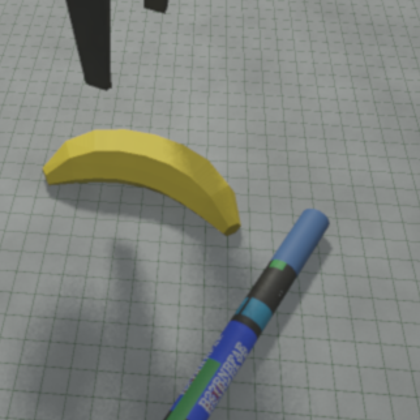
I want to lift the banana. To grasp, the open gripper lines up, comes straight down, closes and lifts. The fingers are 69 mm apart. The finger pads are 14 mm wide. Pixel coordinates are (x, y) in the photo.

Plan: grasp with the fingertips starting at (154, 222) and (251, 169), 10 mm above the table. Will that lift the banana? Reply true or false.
true
